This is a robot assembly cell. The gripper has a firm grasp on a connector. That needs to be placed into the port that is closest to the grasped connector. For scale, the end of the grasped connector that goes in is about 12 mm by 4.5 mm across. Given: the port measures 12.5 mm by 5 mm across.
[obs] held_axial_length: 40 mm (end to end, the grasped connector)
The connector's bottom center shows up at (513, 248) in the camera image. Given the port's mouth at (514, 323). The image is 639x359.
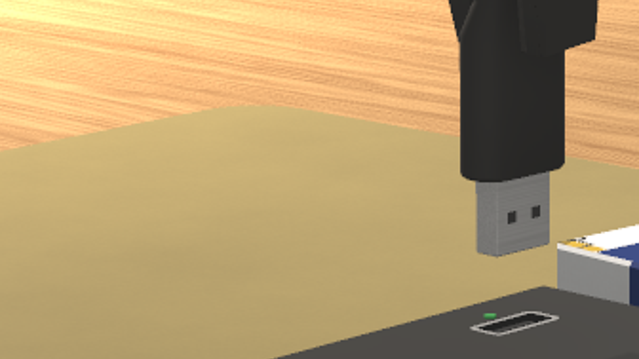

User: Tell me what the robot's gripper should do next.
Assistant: It's lined up and straight, so push it straight in.
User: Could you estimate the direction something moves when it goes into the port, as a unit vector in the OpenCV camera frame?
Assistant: [-0.02, 0.97, 0.25]
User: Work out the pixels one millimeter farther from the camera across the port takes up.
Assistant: 1.7
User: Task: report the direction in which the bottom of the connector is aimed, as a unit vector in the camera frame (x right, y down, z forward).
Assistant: [-0.02, 0.97, 0.25]
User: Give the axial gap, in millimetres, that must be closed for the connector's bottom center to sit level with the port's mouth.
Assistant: 12 mm
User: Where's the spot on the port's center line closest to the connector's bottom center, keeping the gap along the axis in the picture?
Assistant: (514, 248)
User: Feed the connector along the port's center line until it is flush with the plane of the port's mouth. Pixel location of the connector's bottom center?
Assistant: (514, 323)
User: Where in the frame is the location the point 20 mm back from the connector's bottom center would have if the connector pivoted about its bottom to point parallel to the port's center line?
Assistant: (512, 120)
